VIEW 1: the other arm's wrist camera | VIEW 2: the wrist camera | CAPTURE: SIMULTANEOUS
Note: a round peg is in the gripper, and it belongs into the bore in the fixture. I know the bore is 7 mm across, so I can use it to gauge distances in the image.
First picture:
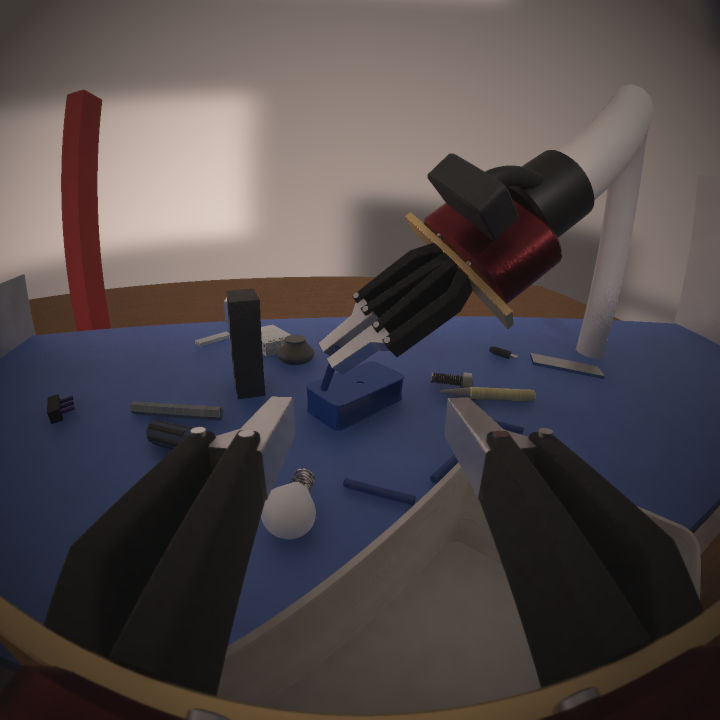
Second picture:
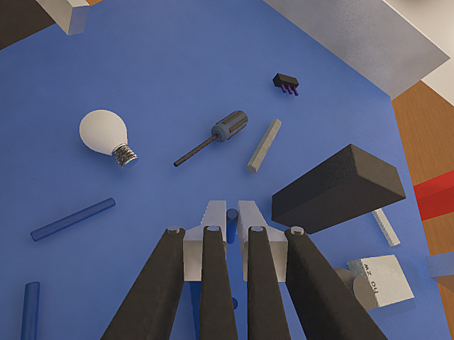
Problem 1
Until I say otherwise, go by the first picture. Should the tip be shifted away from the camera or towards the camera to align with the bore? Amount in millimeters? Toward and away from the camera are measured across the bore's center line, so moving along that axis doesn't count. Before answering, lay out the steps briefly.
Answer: The first picture: tip at (323, 388), bore at (360, 383)
The second picture: tip at (230, 239), bore at (232, 303)
Let g be the gap along the axis, d the offset away from the first picture's camera, and s the offset to the right in the first picture
s ≈ -31.1 mm
In the first picture it looks -6.6 mm out along the axis: 0.88 g + 0.47 d + 0.03 s = -6.6
In the second picture it looks -38.9 mm across the axis (down is positive): 0.59 d + 0.8 s = -38.9
Solving: g = 6.3 mm, d = -23.8 mm
Answer: Away, 23.8 mm

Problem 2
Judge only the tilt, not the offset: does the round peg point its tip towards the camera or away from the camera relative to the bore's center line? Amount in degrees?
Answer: Away, 22°

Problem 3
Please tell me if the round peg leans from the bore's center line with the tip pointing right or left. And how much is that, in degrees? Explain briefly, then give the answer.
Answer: Tip at (323, 388)
30 mm back along its center line: (332, 365)
If it were straight, that would be at (324, 355)
The difference has a component of 8.9 px right
At about 1.28 px/mm, that's 8.9 / 1.28 = 7.0 mm
Its back end leans asin(7.0 / 30) = 13° that way, so its tip points left
Answer: Left, 13°

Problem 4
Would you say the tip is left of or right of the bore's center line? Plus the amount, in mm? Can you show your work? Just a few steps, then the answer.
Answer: Tip at (323, 388), bore at (360, 383)
Gap along the axis ≈ 5.9 mm
Pushed straight in, it lands at (323, 394)
Its miss has a component of 36.0 px left
Scale that way ≈ 1.16 px/mm
Offset = 36.0 / 1.16 = 31.0 mm
Answer: Left, 31.0 mm

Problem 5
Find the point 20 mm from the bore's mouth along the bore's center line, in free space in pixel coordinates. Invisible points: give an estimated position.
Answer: (361, 362)

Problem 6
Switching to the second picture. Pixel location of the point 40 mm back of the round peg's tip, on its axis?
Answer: (231, 219)

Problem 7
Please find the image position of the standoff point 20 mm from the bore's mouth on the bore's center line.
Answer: (249, 301)

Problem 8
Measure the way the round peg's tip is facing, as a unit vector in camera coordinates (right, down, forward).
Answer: [0.01, 0.51, 0.86]

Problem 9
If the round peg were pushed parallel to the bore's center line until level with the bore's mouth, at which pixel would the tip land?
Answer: (226, 241)

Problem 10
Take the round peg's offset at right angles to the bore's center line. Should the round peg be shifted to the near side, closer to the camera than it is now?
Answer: Yes

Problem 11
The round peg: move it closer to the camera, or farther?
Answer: Closer
